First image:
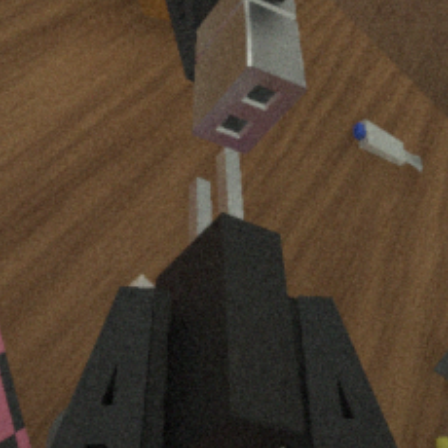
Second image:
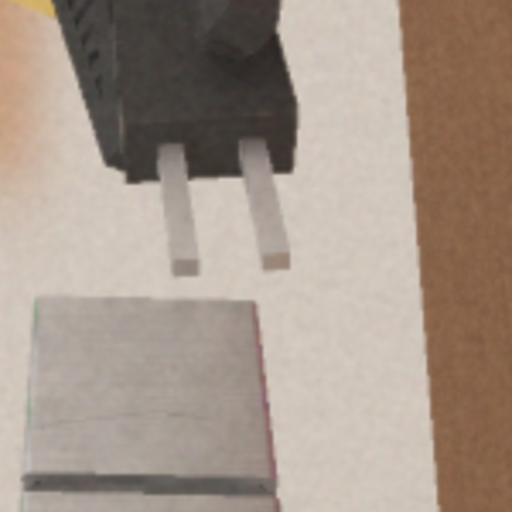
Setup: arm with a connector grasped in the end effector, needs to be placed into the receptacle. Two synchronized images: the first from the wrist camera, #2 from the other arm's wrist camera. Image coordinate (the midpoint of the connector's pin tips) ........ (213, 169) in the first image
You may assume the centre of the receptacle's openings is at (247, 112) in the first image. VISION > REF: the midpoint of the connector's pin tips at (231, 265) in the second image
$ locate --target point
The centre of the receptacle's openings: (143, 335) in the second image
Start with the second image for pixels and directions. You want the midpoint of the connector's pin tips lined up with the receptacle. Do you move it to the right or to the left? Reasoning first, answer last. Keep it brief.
Leading end at (231, 265), receptacle at (143, 335)
Gap along the axis ≈ 5.9 mm
Pushed straight in, it lands at (237, 325)
Its miss has a component of 94.5 px to the right
Scale that way ≈ 11.97 px/mm
Offset = 94.5 / 11.97 = 7.9 mm
Final answer: left

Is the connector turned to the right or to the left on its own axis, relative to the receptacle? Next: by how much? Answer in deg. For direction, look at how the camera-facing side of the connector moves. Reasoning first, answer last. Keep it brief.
Across its leading end, its midline runs from (172, 269) to (290, 261)
Matched to the receptacle, that would run from (172, 267) to (289, 263)
So it's rolled about 3° to the left
Final answer: left, 3°

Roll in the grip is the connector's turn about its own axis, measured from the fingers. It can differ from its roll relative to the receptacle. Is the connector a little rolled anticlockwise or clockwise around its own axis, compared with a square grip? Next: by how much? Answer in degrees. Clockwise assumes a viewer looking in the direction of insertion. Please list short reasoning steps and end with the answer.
Across its leading end, its midline runs from (172, 269) to (290, 261)
Square in the fingers, that would run from (179, 249) to (281, 279)
So it's rolled about 29° clockwise
Final answer: clockwise, 29°

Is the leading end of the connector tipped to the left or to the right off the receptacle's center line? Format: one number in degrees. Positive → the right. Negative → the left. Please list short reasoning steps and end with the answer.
Leading end at (231, 265)
30 mm back along its center line: (190, 33)
If it were straight, that would be at (207, 31)
The difference has a component of 17.9 px to the left
At about 9.11 px/mm, that's 17.9 / 9.11 = 2.0 mm
Its tail end leans asin(2.0 / 30) = 4° that way, so its leading end points to the right
Final answer: 4

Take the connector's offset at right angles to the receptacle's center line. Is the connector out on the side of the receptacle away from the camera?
No

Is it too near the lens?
Yes
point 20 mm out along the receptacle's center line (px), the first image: (252, 240)
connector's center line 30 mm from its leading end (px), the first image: (221, 401)
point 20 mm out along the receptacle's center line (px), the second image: (139, 151)
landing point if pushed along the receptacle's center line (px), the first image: (213, 136)
